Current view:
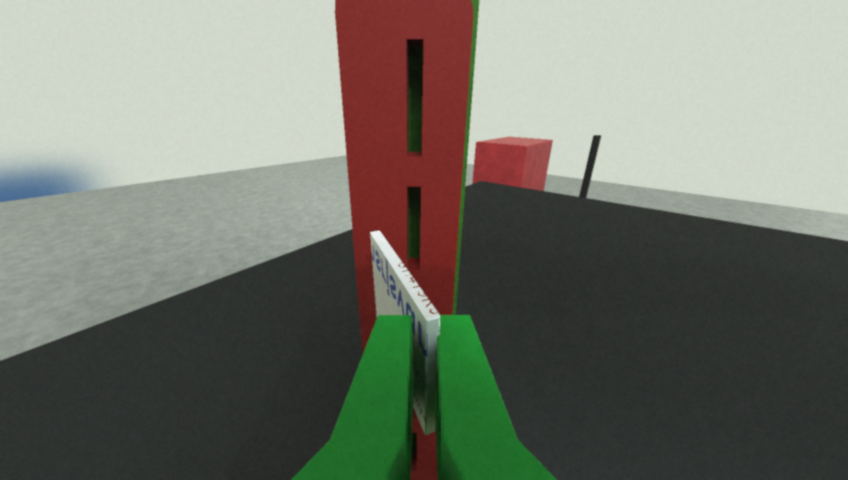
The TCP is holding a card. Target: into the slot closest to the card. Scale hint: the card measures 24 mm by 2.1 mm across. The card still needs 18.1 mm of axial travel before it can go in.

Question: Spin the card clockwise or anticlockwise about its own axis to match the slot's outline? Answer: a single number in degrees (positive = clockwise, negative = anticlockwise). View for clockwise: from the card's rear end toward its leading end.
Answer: +1
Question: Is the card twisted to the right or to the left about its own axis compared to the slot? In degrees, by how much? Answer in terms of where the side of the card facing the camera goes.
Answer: 1° left
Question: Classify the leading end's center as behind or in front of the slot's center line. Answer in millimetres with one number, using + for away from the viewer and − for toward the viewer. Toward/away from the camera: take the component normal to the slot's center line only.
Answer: +6.2
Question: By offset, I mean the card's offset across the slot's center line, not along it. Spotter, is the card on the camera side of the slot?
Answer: No
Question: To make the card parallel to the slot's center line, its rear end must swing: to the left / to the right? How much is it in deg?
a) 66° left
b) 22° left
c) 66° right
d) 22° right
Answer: b
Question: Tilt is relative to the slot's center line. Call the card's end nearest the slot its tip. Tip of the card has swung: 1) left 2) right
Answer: 1
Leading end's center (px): (377, 277)
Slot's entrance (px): (413, 230)
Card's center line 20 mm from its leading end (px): (405, 331)
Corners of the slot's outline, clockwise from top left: (406, 186), (421, 186), (419, 270), (407, 269)
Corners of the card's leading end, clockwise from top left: (370, 231), (379, 230), (384, 316), (376, 318)
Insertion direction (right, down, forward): [0.00, -0.40, 0.91]
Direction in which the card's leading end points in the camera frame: [-0.38, -0.39, 0.84]
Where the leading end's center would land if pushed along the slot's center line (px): (386, 245)
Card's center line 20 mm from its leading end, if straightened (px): (362, 335)
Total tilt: 23°
